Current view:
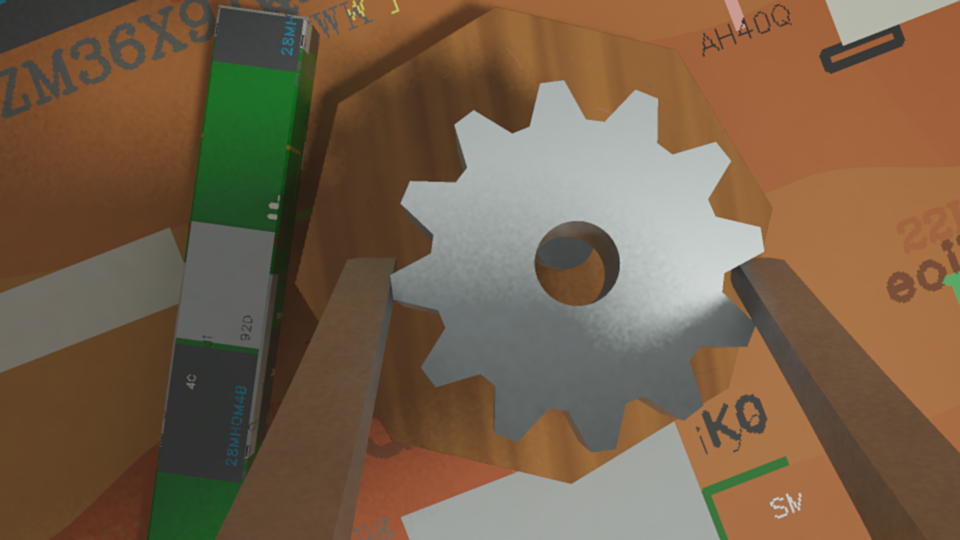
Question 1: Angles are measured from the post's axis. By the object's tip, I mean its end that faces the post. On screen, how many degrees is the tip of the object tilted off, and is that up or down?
6°, down
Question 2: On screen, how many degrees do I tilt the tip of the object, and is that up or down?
6°, up
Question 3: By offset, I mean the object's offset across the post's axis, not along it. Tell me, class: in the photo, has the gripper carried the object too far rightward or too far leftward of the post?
It has carried it too far leftward.
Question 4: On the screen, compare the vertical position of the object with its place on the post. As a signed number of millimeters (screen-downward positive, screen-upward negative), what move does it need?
-6 mm
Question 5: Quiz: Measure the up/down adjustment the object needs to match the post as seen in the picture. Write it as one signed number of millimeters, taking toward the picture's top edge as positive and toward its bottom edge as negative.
+6 mm
